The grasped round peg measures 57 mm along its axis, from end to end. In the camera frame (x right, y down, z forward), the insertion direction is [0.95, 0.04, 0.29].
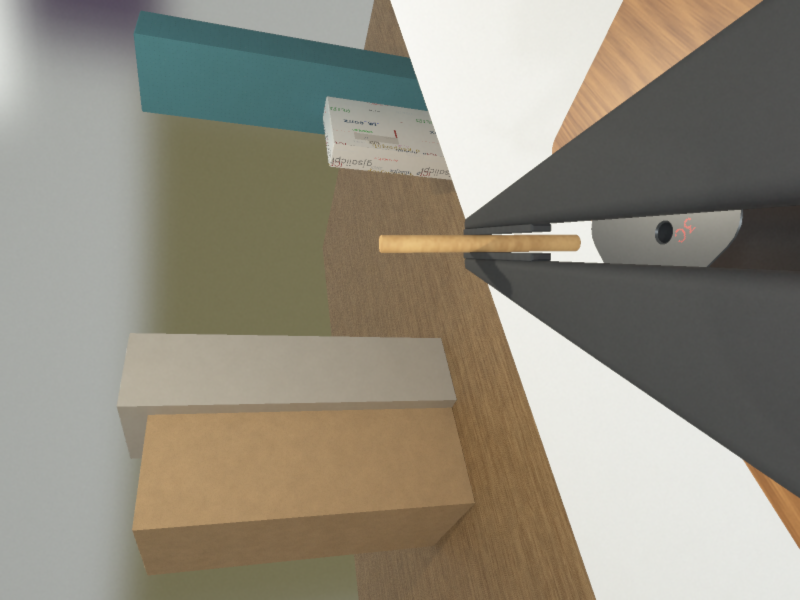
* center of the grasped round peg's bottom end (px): (577, 242)
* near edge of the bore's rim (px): (671, 233)
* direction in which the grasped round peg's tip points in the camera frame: [0.98, -0.03, 0.20]

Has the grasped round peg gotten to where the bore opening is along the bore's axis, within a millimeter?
no
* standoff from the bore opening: 26.8 mm

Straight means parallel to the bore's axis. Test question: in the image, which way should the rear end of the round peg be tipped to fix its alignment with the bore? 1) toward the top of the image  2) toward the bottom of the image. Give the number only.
1

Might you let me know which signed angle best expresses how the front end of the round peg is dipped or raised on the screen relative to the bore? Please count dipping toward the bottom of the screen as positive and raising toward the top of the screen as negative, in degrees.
-4.4°

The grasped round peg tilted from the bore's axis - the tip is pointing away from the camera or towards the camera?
towards

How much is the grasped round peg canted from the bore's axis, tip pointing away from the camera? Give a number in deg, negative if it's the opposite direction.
-5.0

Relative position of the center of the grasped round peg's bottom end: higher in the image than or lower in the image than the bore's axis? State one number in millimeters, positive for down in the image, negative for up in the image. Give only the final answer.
+5.1

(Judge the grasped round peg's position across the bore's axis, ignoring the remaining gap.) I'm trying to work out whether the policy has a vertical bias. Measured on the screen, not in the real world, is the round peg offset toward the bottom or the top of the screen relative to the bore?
Bottom

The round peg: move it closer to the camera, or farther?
Closer

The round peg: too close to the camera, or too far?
Too far
